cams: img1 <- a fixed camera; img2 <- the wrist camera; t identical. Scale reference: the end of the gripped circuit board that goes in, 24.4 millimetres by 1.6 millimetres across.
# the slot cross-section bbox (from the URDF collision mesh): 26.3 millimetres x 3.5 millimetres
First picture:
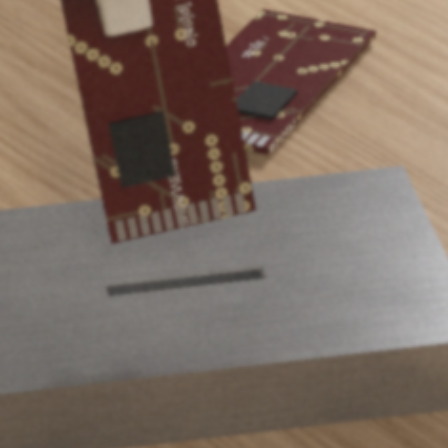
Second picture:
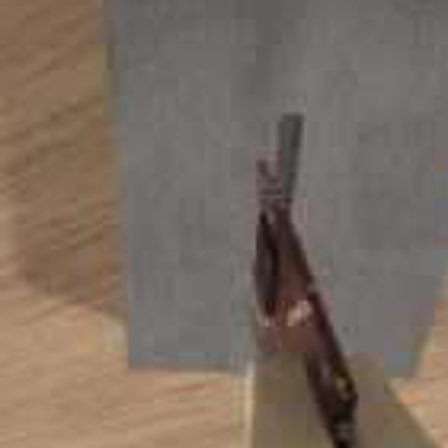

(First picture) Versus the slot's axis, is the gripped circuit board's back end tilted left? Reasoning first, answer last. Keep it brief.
Tip at [183, 226]
30 mm back along its center line: [150, 60]
If it were straight, that would be at [179, 64]
The difference has a component of 29.1 px left
At about 6.29 px/mm, that's 29.1 / 6.29 = 4.6 mm
Its back end leans asin(4.6 / 30) = 9° that way, so its tip points right
=> yes
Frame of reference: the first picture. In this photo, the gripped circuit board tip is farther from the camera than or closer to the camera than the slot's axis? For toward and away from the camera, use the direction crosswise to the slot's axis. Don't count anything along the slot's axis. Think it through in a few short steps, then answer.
The first picture: tip at [183, 226], slot at [184, 280]
The second picture: tip at [256, 235], slot at [283, 189]
Let g be the gap along the axis, d the offset away from the first picture's camera, and s the offset to the right in the first picture
s ≈ 0.0 mm
In the first picture it looks 9.0 mm out along the axis: 0.85 g + 0.53 d = 9.0
In the second picture it looks -4.5 mm across the axis (right is positive): 0.94 d - 0.33 s = -4.5
Solving: g = 13.6 mm, d = -4.8 mm
=> closer
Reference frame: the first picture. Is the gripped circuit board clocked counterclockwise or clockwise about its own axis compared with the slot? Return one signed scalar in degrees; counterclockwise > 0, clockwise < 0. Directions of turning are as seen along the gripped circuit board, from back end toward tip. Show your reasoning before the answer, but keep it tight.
Across its tip, its midline runs from [110, 243] to [256, 209]
Matched to the slot, that would run from [110, 243] to [255, 209]
So it's rolled about 1° clockwise
=> -1
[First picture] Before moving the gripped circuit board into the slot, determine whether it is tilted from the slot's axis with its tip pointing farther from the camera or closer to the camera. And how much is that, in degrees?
5° closer
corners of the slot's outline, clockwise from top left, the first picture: [105, 284], [259, 266], [263, 277], [108, 294]
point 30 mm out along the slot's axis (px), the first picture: [181, 124]
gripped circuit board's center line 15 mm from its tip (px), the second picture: [272, 289]
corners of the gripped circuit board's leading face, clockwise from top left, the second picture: [257, 159], [268, 158], [256, 302], [246, 302]
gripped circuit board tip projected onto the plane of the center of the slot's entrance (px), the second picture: [254, 184]
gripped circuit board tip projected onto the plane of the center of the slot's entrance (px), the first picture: [184, 295]
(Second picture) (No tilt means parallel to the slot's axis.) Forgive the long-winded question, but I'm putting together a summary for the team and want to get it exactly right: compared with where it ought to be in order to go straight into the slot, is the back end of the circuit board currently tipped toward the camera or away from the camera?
Toward
